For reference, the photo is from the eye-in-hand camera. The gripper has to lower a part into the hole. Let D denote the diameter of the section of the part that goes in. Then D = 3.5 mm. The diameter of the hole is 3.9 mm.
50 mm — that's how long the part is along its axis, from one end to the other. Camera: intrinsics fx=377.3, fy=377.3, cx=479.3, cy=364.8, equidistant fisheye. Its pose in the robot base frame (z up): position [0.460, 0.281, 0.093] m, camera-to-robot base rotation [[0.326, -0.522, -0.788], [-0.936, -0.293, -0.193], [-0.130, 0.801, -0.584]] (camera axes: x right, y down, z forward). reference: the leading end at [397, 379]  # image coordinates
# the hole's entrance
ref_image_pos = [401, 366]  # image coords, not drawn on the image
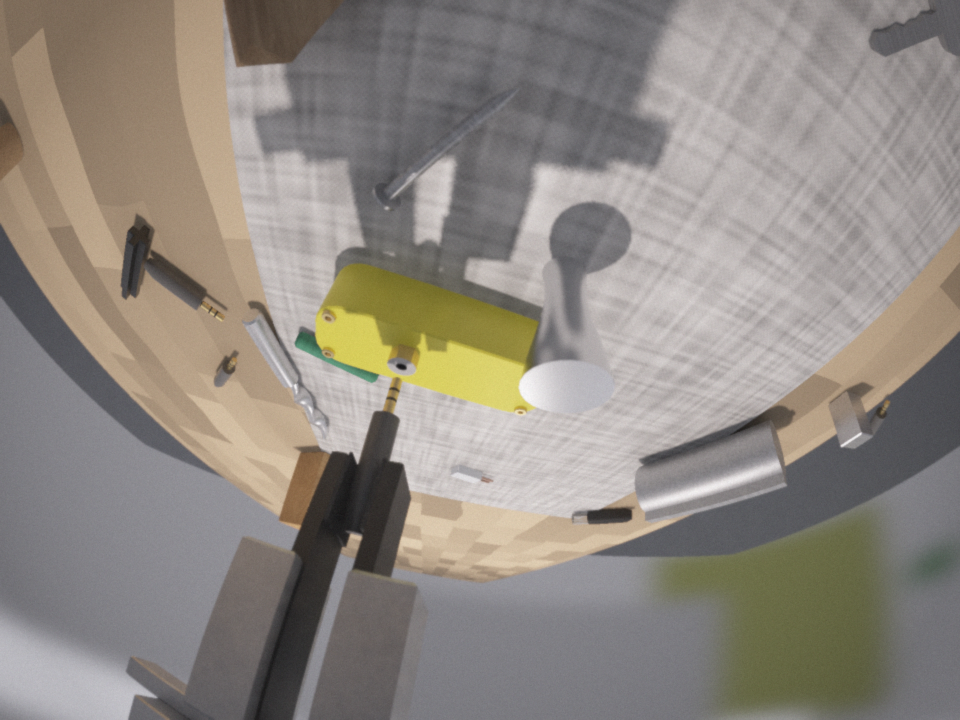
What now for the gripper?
It's lined up and straight, so push it straight in.

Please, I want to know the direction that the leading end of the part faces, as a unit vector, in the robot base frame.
[0.00, 0.00, -1.00]

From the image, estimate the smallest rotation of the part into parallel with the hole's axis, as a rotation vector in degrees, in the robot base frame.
[0, 0, 0]

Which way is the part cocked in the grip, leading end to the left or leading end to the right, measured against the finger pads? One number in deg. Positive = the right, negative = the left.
0

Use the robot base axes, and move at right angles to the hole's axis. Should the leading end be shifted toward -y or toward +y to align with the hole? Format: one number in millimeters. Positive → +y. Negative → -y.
0.0

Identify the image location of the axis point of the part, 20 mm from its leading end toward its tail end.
[381, 435]

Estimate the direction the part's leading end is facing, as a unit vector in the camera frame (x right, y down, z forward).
[0.13, -0.80, 0.58]

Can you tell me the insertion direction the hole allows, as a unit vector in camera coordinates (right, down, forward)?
[0.13, -0.80, 0.58]

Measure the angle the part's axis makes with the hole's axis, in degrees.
0
